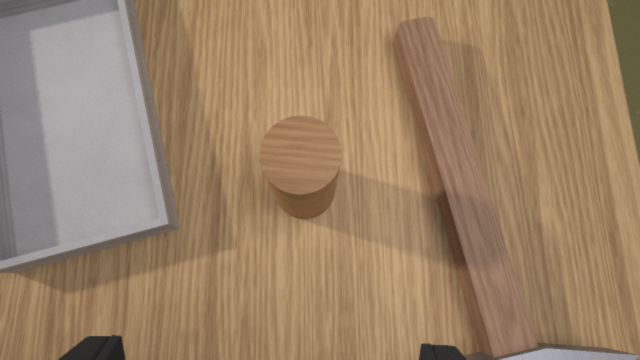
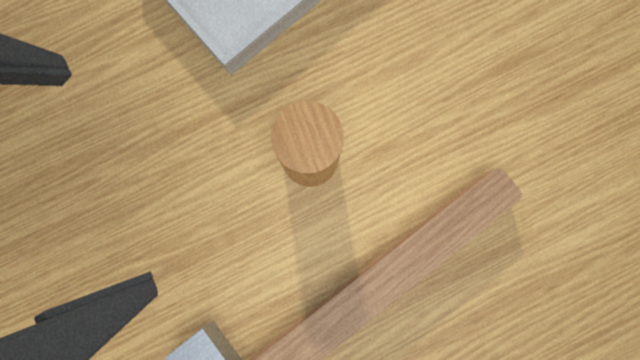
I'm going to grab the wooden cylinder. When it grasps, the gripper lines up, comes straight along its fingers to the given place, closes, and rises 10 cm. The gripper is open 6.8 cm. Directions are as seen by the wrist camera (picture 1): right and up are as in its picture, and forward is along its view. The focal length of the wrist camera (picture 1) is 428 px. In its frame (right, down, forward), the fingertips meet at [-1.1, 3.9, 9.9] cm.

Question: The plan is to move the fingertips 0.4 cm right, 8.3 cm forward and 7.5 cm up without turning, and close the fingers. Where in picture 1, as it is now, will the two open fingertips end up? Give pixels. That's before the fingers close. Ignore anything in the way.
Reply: [223, 92] and [383, 96]

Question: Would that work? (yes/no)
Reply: no

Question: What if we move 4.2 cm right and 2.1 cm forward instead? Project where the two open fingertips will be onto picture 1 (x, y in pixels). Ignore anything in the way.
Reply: [308, 317] and [550, 323]

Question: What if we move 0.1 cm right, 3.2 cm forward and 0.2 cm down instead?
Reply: [174, 313] and [396, 319]
